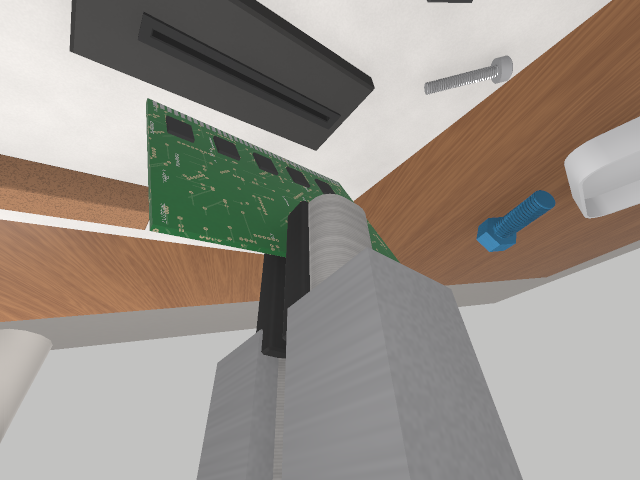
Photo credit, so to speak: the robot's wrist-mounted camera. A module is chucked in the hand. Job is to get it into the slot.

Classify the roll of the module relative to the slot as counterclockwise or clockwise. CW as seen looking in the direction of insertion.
Clockwise
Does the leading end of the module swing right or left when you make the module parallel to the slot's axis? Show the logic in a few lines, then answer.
Leading end at (262, 150)
30 mm back along its center line: (286, 195)
If it were straight, that would be at (268, 218)
The difference has a component of 19.2 px right
At about 3.06 px/mm, that's 19.2 / 3.06 = 6.3 mm
Its rear end leans asin(6.3 / 30) = 12° that way, so its leading end points left
Answer: Right
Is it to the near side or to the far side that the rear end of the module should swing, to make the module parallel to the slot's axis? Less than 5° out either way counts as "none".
Far side
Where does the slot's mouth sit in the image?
(256, 84)
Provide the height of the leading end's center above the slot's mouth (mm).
37.6
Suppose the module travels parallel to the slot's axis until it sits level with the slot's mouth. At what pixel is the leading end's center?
(256, 84)
